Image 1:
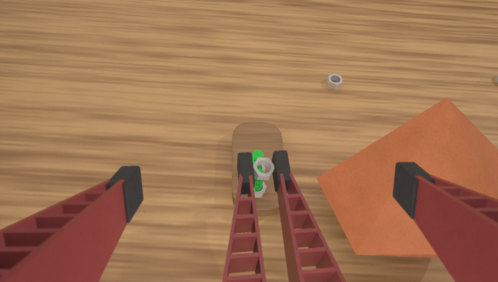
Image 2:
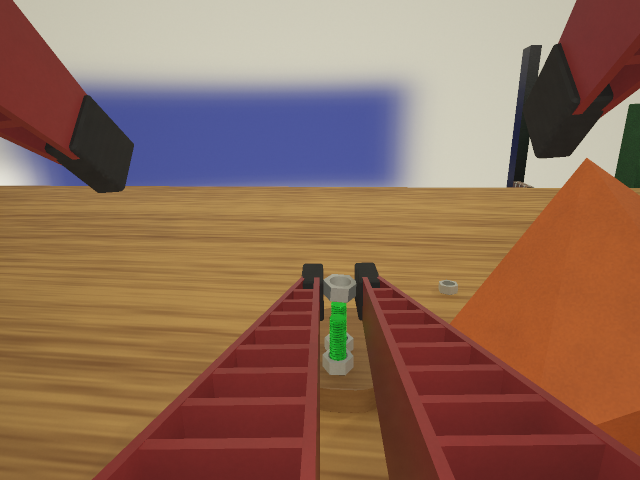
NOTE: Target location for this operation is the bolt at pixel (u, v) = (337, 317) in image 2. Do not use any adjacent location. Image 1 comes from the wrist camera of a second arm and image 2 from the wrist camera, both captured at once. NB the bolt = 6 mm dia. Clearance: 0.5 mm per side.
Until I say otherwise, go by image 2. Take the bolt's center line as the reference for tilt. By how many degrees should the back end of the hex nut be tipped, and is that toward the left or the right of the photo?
4°, toward the left.
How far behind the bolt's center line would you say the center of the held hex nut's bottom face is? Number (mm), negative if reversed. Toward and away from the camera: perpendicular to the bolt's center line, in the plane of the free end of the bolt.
-4.8
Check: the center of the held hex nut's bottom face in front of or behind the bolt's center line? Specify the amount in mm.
4.8 mm in front
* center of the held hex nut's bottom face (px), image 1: [262, 171]
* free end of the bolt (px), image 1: [258, 173]
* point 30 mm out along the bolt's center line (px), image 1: [264, 141]
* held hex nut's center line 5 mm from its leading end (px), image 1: [263, 166]
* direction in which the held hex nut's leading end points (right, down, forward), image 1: [-0.14, 0.47, 0.87]
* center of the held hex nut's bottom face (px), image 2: [339, 295]
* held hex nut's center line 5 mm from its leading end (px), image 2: [340, 281]
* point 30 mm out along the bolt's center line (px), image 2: [337, 234]
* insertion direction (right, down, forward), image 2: [0.02, 0.96, 0.29]
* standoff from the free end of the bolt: 10.7 mm
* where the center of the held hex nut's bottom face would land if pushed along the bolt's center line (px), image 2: [339, 324]
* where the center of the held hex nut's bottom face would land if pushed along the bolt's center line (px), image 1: [260, 181]
